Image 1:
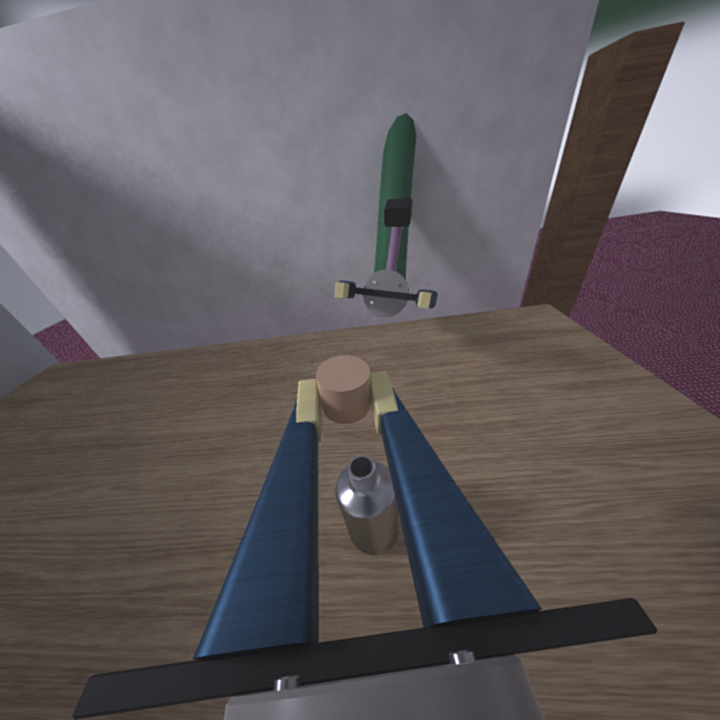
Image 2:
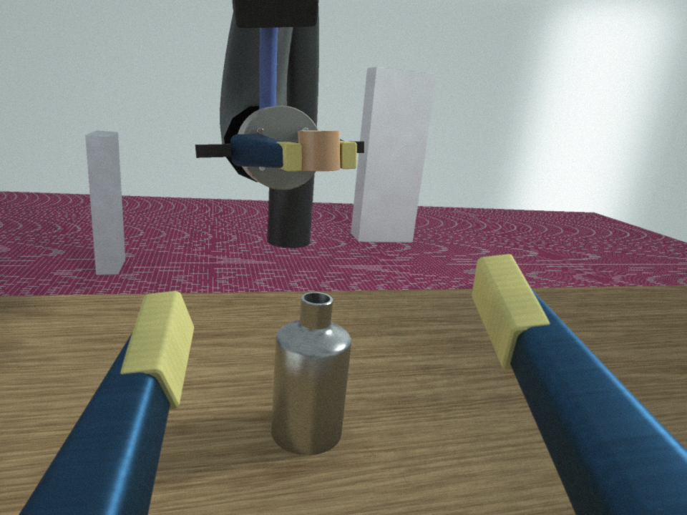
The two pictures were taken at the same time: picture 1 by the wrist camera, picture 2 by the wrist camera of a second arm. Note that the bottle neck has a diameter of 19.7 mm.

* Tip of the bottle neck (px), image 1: (361, 466)
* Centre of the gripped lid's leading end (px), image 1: (346, 404)
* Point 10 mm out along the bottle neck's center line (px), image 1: (359, 458)
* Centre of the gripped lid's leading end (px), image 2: (319, 169)
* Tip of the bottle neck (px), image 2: (317, 298)
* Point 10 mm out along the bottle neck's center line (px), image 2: (318, 282)
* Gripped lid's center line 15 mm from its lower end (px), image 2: (319, 143)
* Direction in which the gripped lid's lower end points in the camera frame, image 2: [0.01, 0.96, 0.27]
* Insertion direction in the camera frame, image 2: [-0.09, 0.94, 0.31]
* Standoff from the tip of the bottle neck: 76 mm
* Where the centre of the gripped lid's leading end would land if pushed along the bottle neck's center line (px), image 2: (310, 289)
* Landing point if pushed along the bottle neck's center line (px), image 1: (363, 484)
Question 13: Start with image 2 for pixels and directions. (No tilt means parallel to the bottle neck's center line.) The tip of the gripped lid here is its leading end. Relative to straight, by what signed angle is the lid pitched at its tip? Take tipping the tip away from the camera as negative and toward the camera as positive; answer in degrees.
+3°
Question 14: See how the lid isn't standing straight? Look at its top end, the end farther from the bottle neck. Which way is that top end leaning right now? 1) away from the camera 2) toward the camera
1
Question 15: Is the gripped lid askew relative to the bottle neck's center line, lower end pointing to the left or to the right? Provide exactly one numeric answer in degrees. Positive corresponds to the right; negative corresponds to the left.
5
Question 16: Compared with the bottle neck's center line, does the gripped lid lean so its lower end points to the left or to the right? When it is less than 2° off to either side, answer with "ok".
Right
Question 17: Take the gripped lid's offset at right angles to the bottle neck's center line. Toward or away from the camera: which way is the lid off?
Away from the camera
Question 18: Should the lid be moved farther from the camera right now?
No
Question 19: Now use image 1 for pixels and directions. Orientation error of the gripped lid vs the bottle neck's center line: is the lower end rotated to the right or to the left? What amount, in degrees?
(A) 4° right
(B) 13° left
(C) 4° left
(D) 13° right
C
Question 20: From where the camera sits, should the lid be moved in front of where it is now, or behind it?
behind
